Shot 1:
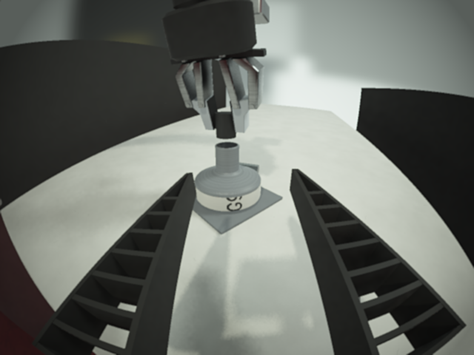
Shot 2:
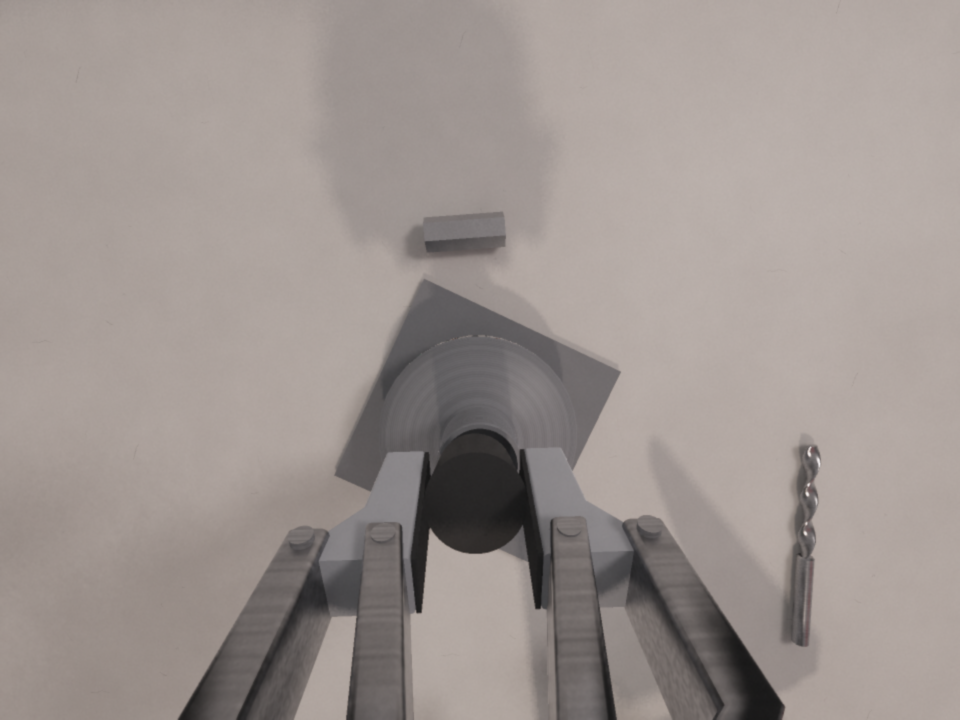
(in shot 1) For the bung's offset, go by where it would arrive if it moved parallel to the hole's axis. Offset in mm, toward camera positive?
-1.7 mm
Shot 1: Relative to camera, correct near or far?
Near
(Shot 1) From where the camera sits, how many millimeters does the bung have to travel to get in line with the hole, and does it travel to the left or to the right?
0.8 mm, to the right
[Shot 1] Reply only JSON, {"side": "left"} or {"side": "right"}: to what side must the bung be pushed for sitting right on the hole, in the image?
{"side": "right"}
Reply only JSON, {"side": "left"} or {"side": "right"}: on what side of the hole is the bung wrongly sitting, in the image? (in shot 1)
{"side": "left"}
